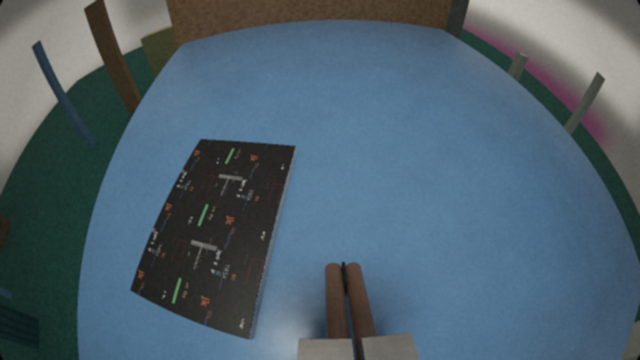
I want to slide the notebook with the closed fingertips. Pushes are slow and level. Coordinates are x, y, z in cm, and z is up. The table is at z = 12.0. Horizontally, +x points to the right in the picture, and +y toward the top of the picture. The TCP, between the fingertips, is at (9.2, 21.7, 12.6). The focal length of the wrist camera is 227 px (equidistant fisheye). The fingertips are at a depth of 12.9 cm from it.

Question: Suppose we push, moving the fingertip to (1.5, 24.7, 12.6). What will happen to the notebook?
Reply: It slides along with almost no turn.

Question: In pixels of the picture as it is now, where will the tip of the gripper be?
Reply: (228, 221)

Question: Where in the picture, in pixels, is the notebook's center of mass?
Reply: (214, 218)

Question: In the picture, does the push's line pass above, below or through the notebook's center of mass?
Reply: Through it
